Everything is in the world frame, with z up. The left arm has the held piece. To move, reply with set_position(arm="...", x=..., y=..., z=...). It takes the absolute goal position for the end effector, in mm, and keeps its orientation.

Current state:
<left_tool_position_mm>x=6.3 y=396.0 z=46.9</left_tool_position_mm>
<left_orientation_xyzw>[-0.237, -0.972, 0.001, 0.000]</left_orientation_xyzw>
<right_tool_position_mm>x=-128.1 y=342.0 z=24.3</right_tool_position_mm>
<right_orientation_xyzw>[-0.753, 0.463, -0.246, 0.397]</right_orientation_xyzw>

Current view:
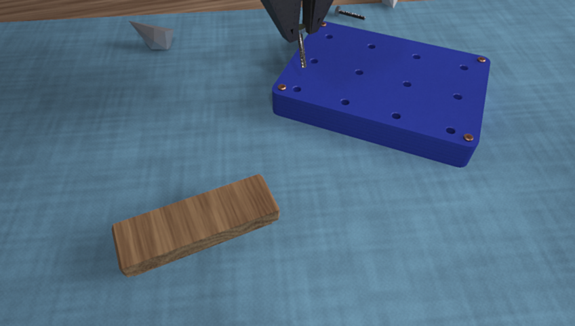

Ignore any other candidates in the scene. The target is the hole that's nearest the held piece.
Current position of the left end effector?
x=6.3 y=396.0 z=46.9
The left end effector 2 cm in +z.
set_position(arm="left", x=6.3, y=396.0, z=66.9)
